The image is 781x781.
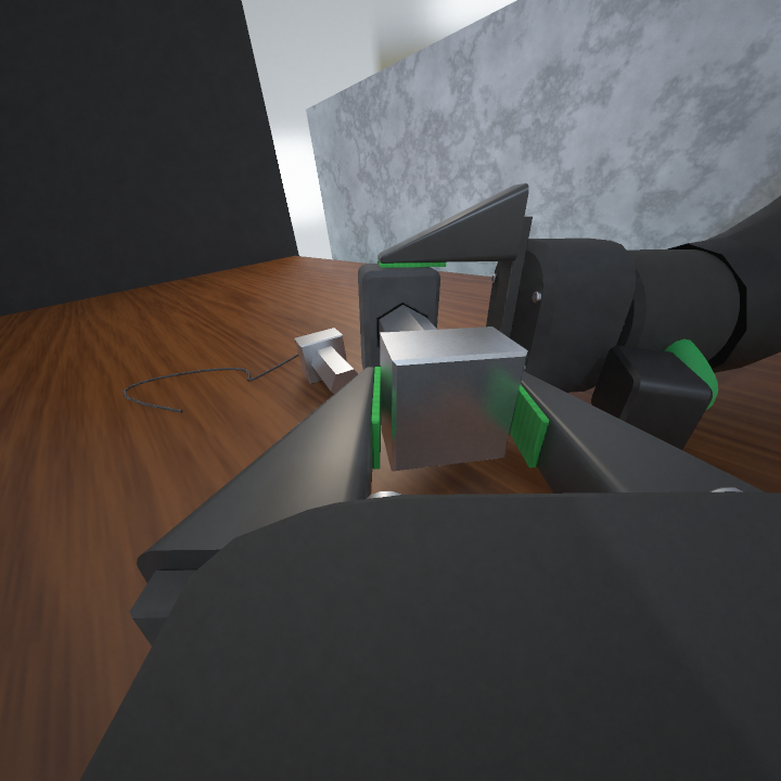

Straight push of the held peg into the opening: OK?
Yes. It's lined up and straight, so slide it straight in.

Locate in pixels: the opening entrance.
(402, 332)

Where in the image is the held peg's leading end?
(402, 331)

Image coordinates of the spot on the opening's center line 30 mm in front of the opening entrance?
(419, 358)

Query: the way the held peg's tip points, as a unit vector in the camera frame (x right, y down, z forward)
[-0.17, -0.46, 0.87]

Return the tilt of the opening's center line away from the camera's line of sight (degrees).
23

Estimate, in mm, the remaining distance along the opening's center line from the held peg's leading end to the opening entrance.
0.4 mm

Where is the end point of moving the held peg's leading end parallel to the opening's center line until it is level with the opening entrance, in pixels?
(402, 331)
